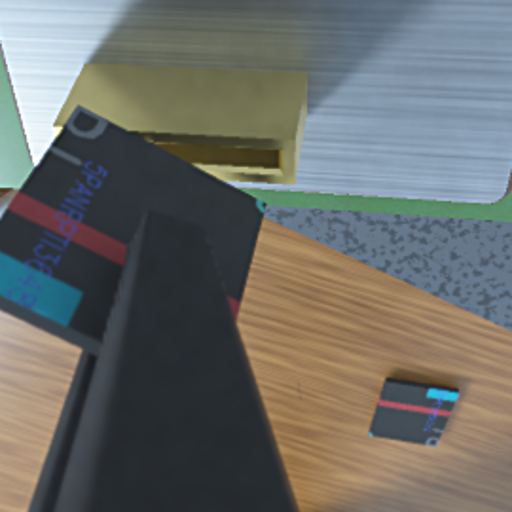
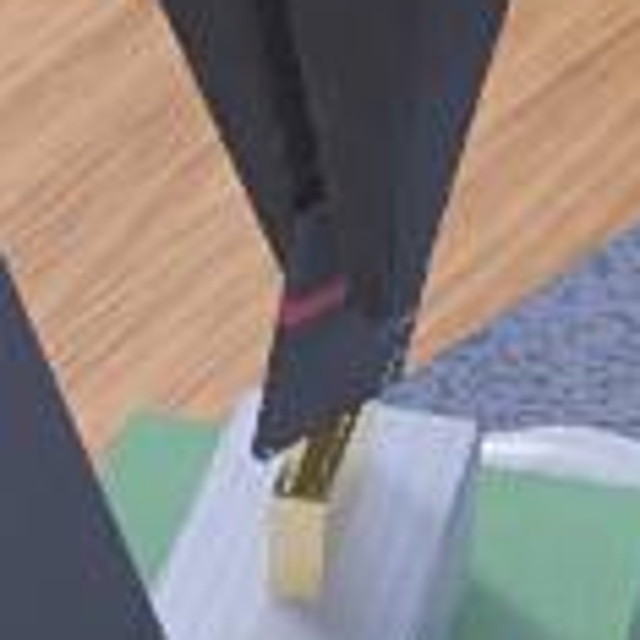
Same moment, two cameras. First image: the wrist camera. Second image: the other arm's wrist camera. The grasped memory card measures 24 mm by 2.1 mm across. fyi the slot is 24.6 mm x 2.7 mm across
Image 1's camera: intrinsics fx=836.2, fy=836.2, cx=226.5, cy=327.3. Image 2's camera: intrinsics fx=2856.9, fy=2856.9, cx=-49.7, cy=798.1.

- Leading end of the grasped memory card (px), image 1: x=171, y=161
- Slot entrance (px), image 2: x=326, y=427
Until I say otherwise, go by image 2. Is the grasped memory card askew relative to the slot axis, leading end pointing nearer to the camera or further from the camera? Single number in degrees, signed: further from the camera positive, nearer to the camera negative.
1
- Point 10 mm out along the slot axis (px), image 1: x=154, y=211
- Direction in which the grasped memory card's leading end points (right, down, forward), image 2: [-0.08, 0.70, 0.71]
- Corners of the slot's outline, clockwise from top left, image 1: x=69, y=140, x=279, y=152, x=279, y=171, x=73, y=159
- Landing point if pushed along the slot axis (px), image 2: x=326, y=426
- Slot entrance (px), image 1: x=173, y=155
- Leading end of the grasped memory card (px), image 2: x=327, y=419
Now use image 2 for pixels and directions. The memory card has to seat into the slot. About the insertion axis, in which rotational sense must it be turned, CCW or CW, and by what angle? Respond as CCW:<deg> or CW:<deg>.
CCW:28
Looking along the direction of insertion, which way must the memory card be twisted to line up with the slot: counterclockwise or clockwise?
counterclockwise
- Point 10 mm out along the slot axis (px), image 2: x=330, y=354
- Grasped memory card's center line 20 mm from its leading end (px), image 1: x=125, y=263
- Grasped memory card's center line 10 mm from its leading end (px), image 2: x=342, y=348
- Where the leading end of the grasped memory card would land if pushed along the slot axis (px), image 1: x=173, y=155
